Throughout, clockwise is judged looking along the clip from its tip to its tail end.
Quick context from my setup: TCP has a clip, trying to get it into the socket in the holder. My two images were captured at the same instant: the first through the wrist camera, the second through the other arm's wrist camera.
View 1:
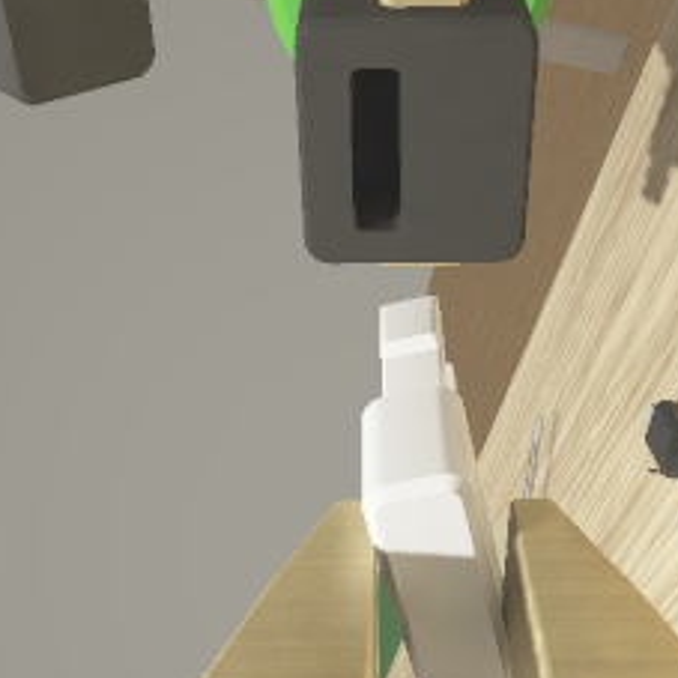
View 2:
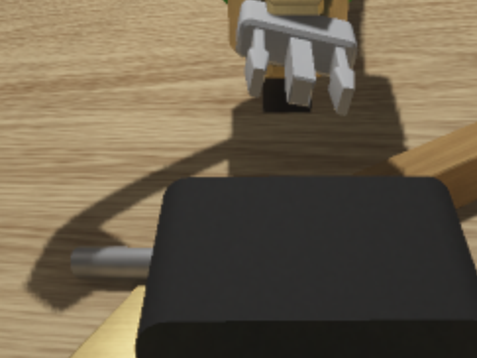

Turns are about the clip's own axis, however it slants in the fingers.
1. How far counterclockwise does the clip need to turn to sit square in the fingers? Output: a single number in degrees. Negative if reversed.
13
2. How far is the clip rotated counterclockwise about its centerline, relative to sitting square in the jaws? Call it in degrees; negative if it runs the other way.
-13
